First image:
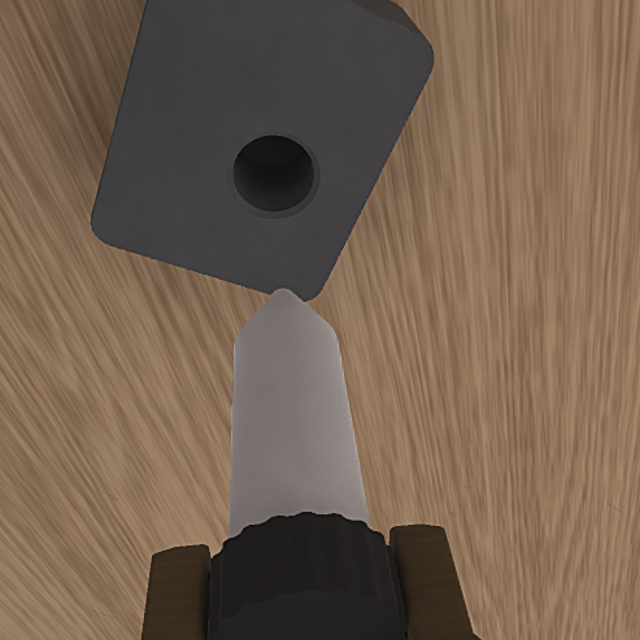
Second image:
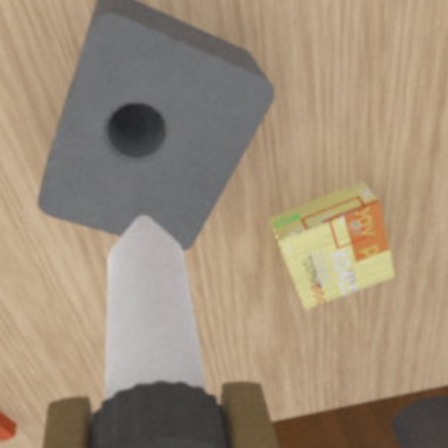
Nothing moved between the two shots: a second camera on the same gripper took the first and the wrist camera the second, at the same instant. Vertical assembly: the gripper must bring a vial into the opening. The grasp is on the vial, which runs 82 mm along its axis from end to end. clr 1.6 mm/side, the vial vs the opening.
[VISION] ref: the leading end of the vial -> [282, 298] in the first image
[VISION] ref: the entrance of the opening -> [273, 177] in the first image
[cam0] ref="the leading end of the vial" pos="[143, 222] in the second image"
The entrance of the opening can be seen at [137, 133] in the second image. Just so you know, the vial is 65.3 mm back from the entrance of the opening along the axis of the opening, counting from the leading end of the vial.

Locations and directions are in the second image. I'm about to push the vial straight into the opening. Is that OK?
Yes. It's lined up and straight, so guide it straight in.
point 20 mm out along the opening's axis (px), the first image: [276, 207]
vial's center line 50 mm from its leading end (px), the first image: [294, 464]
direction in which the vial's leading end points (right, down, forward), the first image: [-0.10, -0.61, 0.79]
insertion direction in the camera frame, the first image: [-0.10, -0.61, 0.79]
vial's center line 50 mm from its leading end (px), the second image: [152, 344]
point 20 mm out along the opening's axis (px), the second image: [138, 155]
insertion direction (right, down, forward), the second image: [-0.10, -0.61, 0.79]
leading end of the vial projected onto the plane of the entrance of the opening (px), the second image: [137, 133]
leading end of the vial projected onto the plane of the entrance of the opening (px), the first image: [273, 177]
